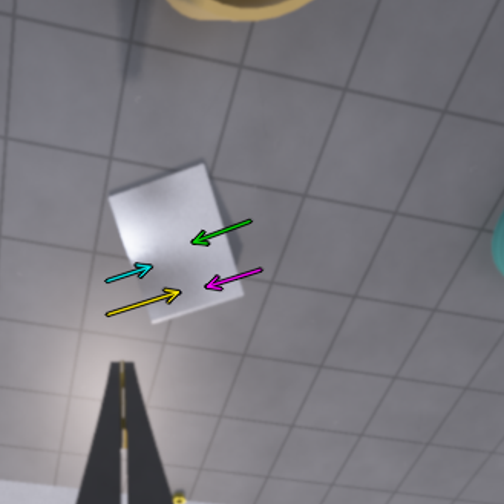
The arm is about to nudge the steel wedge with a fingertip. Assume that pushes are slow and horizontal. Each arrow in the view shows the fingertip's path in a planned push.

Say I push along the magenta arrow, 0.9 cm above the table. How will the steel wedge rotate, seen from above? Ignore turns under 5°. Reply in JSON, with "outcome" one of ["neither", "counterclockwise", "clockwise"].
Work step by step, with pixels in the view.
The push goes from (260, 269) to (207, 286).
In the view, it goes mostly left.
The center of mass is at (180, 258).
The push's line passes below the center of mass.
Pushing left, below the center of mass, turns it clockwise.
Answer: {"outcome": "clockwise"}
